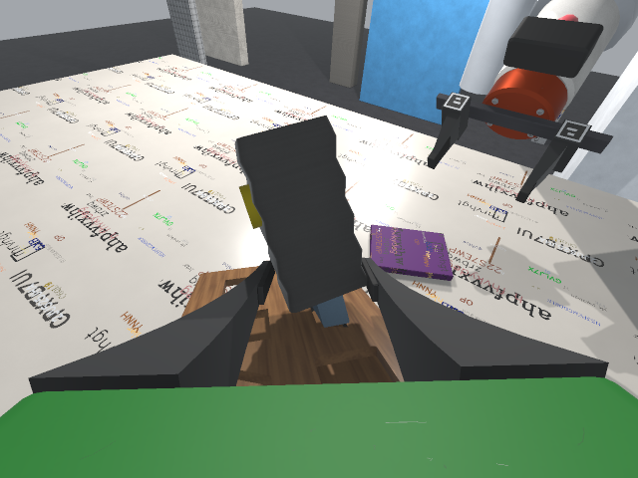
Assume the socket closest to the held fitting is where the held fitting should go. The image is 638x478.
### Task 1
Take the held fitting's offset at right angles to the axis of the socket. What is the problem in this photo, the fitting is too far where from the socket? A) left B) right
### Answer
B
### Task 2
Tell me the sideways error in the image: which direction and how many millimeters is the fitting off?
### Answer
Right, 1.3 mm
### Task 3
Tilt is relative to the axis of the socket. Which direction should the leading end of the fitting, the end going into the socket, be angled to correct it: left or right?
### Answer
left
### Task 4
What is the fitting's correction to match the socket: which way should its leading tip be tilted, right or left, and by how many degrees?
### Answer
Left, 10.8 degrees
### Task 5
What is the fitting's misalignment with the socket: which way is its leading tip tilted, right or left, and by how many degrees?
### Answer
Right, 10.8 degrees
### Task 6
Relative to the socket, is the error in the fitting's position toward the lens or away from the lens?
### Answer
Toward the lens
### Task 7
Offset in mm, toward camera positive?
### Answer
2.8 mm
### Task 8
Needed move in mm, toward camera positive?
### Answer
-2.8 mm
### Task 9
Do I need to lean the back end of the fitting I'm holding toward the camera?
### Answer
No.
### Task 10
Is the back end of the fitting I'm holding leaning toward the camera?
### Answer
Yes.
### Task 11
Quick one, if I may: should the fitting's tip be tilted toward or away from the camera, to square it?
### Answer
Toward
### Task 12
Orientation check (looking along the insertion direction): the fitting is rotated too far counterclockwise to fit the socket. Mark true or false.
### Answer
True
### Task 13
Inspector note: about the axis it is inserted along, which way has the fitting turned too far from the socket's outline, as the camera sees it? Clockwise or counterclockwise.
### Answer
counterclockwise
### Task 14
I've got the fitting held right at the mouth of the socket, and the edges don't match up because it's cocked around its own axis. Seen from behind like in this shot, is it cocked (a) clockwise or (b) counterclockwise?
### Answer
b
